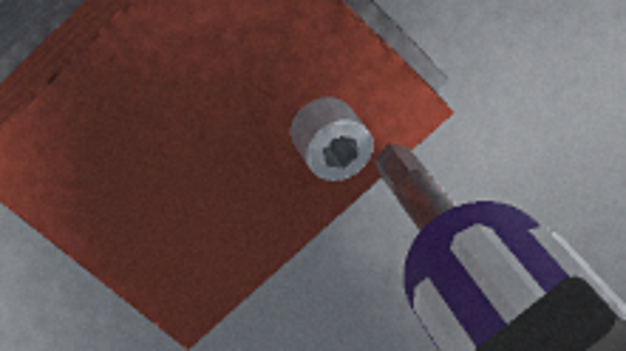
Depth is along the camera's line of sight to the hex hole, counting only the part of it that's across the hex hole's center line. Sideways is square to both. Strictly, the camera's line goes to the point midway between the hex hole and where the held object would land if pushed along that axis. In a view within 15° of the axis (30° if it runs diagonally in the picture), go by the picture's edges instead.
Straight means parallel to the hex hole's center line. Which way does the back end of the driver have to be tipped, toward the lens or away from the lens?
Away from the lens
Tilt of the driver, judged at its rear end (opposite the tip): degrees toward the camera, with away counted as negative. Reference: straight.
13°
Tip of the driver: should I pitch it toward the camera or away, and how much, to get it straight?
Toward, 13°
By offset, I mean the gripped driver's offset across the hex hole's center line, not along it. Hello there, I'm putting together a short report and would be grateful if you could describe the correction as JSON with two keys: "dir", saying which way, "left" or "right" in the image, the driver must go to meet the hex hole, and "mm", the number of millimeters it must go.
{"dir": "left", "mm": 4.5}
